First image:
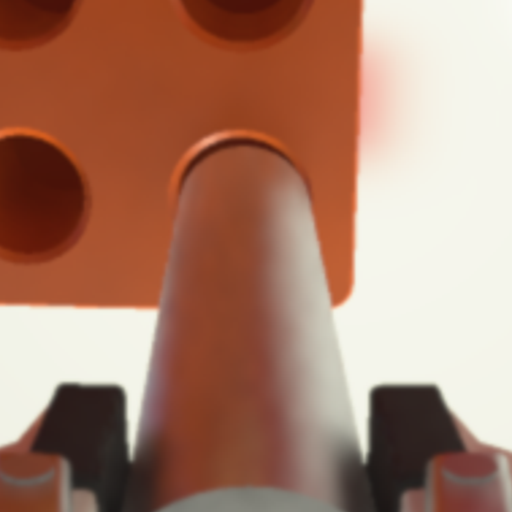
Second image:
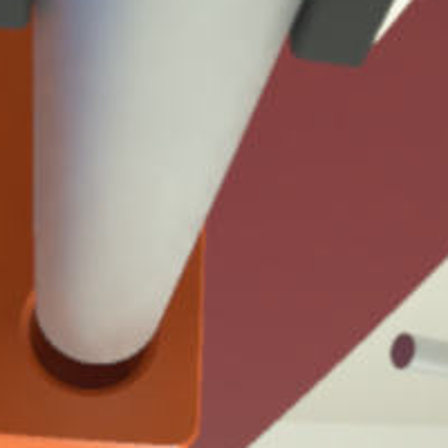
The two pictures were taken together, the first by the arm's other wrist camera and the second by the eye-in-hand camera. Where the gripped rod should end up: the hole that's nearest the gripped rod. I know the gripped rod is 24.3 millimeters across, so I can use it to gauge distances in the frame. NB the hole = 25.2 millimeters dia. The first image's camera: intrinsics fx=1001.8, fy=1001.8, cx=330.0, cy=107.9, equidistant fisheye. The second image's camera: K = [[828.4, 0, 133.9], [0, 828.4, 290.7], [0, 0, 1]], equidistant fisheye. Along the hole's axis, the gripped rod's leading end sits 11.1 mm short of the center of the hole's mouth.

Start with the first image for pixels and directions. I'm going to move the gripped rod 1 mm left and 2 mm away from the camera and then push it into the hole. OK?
Yes. It's already straight, so go ahead.
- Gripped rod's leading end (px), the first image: (244, 209)
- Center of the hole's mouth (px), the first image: (240, 200)
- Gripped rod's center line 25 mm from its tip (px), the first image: (244, 257)
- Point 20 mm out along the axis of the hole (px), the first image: (239, 235)
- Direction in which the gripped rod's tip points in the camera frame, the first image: [-0.08, -0.22, 0.97]
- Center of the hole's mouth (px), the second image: (90, 328)
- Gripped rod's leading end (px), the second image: (98, 302)
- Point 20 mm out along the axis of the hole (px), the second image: (96, 295)
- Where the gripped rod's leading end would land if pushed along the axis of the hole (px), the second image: (95, 319)
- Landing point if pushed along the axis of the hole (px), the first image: (244, 191)
